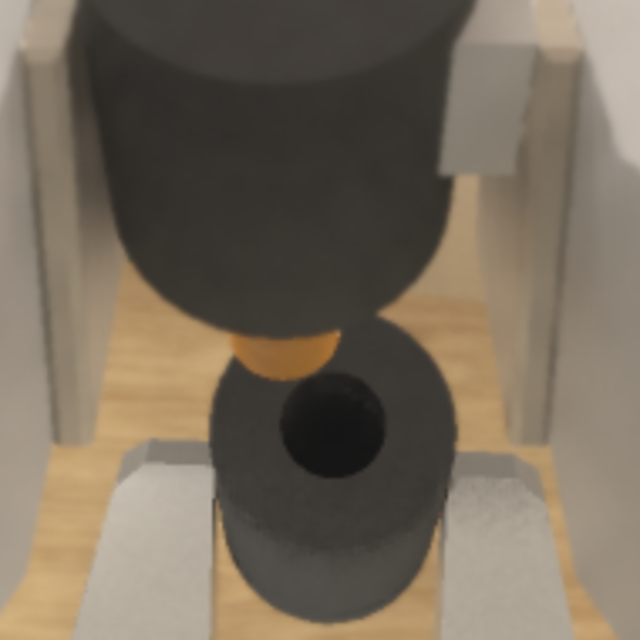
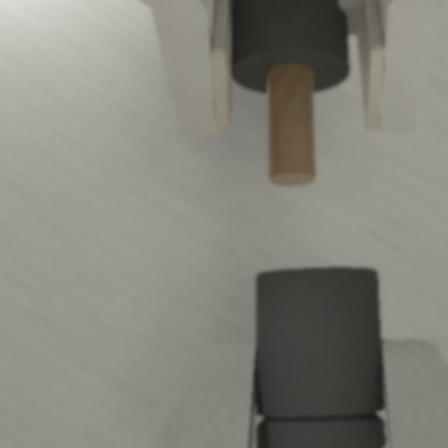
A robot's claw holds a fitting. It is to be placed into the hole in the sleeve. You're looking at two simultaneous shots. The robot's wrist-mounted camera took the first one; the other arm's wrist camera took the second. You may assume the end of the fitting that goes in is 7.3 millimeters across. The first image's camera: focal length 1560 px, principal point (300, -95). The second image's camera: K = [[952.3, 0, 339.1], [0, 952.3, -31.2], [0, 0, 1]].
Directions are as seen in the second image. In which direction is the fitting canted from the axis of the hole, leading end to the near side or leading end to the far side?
Near side
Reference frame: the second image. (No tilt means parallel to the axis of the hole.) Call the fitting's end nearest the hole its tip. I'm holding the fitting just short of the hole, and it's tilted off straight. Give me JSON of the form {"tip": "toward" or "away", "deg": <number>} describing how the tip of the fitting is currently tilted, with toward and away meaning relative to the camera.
{"tip": "toward", "deg": 7.1}
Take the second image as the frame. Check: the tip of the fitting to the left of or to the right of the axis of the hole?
Left
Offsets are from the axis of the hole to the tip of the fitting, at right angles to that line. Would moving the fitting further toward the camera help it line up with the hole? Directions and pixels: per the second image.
Yes
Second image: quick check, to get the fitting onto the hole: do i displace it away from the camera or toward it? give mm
toward the camera, 1.8 mm
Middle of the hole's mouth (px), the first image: (333, 424)
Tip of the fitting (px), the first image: (283, 329)
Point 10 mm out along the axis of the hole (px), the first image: (335, 376)
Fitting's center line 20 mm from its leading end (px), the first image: (281, 155)
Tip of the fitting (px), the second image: (292, 179)
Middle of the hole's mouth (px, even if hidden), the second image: (317, 272)
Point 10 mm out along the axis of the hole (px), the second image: (315, 201)
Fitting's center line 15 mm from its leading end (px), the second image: (290, 86)
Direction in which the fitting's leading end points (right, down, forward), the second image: [0.04, 0.87, -0.48]
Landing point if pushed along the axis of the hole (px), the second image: (293, 273)
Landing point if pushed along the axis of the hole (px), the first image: (285, 397)
